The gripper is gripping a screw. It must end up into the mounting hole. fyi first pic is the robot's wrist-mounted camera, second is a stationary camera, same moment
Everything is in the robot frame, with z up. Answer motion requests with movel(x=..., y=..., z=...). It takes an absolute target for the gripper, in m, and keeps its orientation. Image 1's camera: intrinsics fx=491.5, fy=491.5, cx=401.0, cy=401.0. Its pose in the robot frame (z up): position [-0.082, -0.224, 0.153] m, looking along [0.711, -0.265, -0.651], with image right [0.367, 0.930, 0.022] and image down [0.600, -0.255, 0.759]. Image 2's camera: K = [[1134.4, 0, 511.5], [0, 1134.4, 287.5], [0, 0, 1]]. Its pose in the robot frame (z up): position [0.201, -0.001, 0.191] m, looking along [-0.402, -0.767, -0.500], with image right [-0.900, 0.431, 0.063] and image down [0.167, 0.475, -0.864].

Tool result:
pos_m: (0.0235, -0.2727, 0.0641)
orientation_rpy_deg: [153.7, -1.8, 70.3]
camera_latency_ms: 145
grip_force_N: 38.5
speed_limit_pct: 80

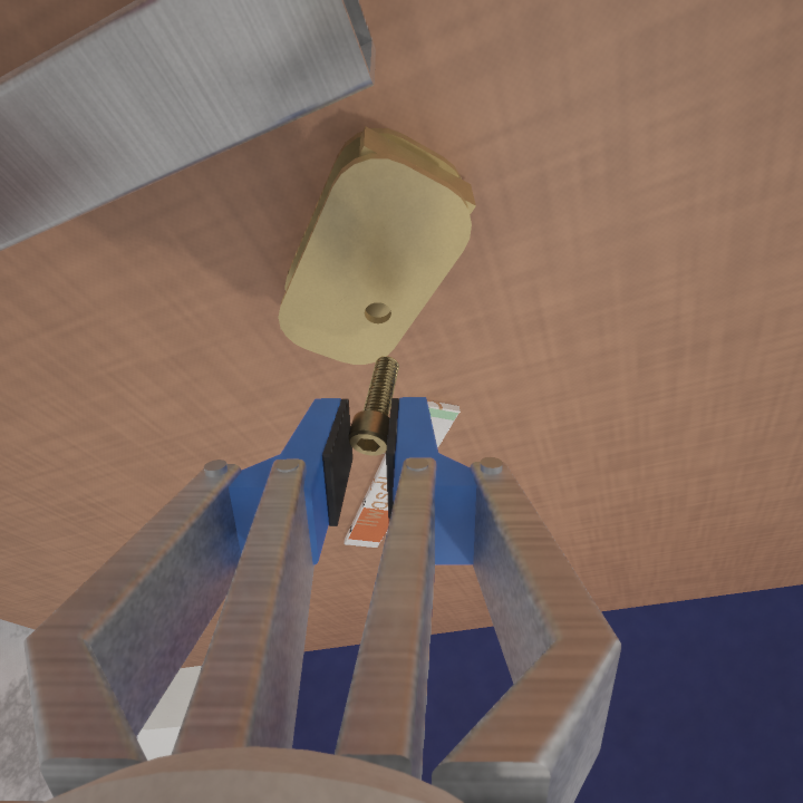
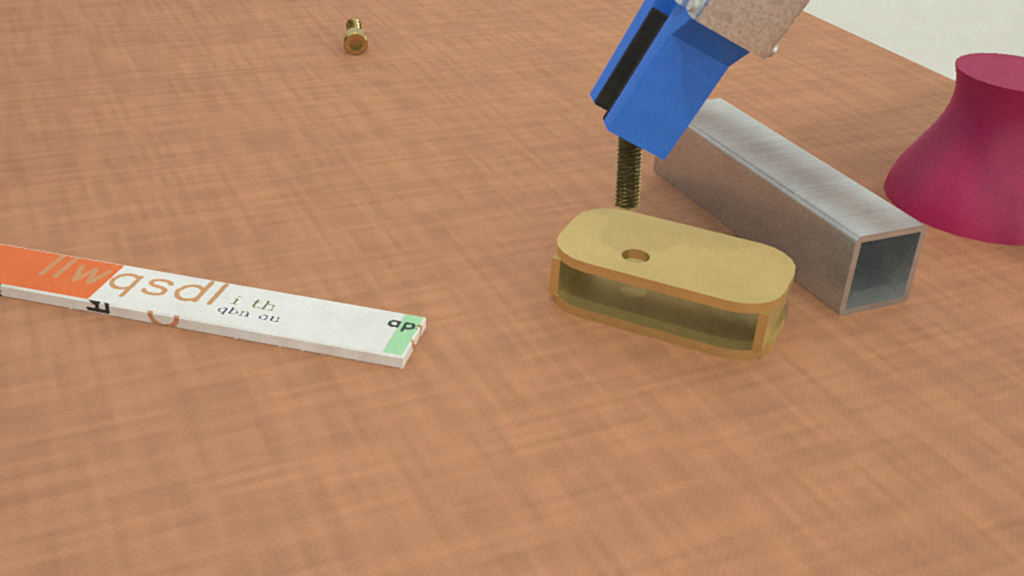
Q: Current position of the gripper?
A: (0.0235, -0.2727, 0.0641)
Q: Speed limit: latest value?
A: 80%
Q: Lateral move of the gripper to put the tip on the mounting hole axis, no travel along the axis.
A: movel(x=0.0171, y=-0.2736, z=0.0641)
